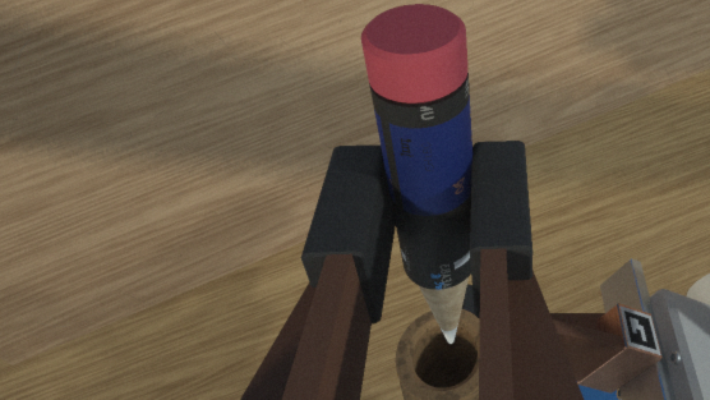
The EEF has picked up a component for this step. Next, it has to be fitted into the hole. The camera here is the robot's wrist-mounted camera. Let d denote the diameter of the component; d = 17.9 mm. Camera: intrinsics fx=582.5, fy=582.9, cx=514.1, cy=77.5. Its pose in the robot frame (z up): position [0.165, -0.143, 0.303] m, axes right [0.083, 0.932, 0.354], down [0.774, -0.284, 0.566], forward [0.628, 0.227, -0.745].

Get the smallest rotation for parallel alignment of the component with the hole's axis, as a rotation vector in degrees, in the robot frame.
[0, -1, 0]
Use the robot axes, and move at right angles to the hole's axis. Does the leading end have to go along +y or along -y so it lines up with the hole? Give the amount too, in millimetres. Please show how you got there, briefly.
Move right ≈ -2.1 mm, along [0.08, 0.99, 0.14]
Move farther from the camera ≈ 1.8 mm, along [0.02, 0.14, -0.99]
y: -2.1 × 0.99 + 1.8 × 0.14 = -1.8 mm
=> -y, 1.8 mm
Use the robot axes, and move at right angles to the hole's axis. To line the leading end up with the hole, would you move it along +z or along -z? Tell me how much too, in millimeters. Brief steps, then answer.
Move right ≈ -2.1 mm, along [0.08, 0.99, 0.14]
Move farther from the camera ≈ 1.8 mm, along [0.02, 0.14, -0.99]
z: -2.1 × 0.14 + 1.8 × -0.99 = -2.1 mm
=> -z, 2.1 mm
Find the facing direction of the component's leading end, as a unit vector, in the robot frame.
[1.00, -0.09, 0.00]
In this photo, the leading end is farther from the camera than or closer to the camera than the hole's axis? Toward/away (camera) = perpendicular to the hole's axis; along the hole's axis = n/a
Closer
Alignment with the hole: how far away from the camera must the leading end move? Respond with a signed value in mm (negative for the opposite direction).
1.8
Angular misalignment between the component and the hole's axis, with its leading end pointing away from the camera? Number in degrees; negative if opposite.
1
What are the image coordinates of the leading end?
(450, 340)
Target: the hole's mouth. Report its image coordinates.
(444, 351)
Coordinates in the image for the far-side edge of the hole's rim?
(440, 322)
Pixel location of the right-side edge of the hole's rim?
(476, 344)
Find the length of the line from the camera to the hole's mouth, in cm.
18.6 cm
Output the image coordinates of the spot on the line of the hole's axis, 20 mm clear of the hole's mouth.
(438, 313)
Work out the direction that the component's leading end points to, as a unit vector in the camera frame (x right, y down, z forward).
[0.00, 0.79, 0.61]
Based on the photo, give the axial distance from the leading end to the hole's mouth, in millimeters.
8.4 mm
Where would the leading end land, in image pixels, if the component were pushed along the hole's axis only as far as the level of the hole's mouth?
(452, 356)
